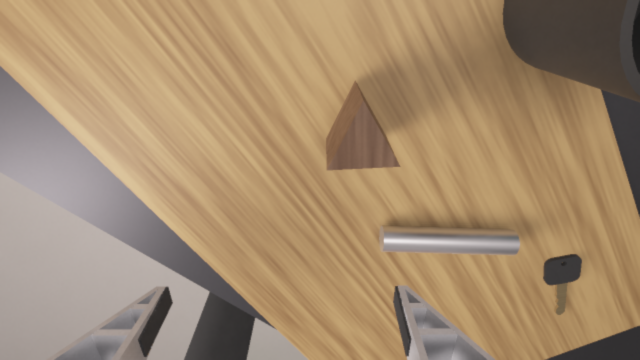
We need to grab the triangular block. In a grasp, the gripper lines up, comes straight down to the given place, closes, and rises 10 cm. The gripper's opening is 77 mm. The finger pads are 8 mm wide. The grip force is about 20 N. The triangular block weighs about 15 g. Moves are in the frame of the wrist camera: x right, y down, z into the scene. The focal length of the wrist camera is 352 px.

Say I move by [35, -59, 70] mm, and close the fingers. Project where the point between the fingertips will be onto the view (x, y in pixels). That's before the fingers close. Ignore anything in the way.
[360, 143]

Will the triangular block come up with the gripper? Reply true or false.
true
